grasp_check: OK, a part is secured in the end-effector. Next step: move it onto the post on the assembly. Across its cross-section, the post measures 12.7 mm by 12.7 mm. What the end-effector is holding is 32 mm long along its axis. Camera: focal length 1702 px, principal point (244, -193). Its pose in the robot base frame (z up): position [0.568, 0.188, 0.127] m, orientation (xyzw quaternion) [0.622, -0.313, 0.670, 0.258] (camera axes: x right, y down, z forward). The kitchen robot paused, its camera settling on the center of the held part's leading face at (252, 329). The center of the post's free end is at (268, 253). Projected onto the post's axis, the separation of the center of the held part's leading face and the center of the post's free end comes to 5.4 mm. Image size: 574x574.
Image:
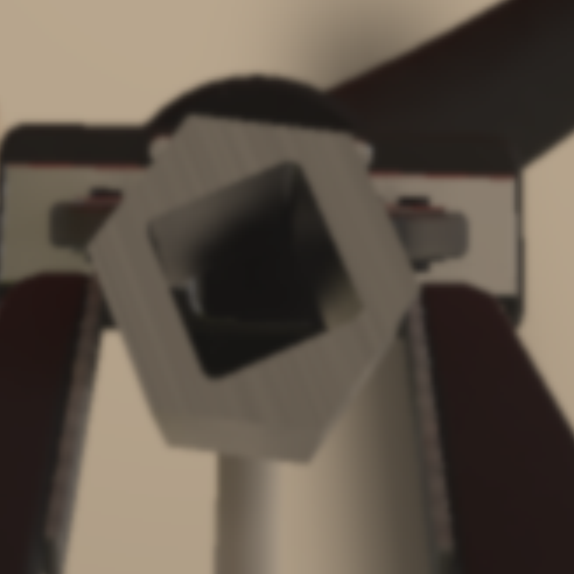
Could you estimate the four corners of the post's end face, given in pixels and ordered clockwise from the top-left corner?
(205, 185), (334, 188), (332, 323), (201, 320)
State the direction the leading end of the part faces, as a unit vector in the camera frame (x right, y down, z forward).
[0.00, 0.43, 0.90]
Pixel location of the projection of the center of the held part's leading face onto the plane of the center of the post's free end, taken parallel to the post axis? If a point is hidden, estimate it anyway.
(251, 326)
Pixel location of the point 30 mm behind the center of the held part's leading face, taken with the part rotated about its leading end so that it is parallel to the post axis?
(253, 353)
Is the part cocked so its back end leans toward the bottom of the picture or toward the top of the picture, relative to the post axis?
up
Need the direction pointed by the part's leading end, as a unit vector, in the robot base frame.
[0.30, -0.96, -0.01]
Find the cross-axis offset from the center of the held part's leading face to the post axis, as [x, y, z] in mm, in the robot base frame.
[5.8, 3.1, 2.3]
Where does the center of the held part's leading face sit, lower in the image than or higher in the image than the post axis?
lower
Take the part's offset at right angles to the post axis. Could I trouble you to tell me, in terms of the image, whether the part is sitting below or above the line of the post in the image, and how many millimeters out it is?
Below, 6.8 mm
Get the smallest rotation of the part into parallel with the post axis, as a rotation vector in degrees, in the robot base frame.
[-1, 0, 11]
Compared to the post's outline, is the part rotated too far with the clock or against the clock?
against
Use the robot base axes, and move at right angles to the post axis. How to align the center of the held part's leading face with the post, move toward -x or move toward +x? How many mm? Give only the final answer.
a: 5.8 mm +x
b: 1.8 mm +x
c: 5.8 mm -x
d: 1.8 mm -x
a
